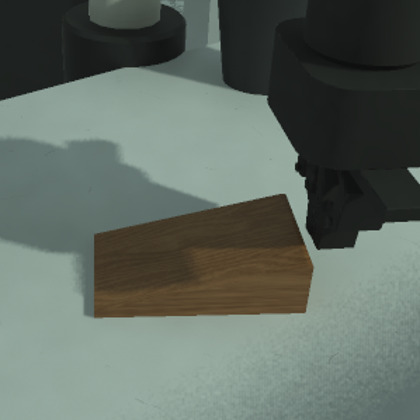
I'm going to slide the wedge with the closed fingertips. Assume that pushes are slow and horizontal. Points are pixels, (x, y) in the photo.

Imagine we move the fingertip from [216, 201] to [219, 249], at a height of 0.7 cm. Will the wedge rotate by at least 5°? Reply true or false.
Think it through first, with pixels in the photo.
In the photo, it goes mostly down.
The center of mass is at [221, 258].
The push's line passes through the center of mass.
Pushing down, through the center of mass, slides it with almost no turn.
Answer: false
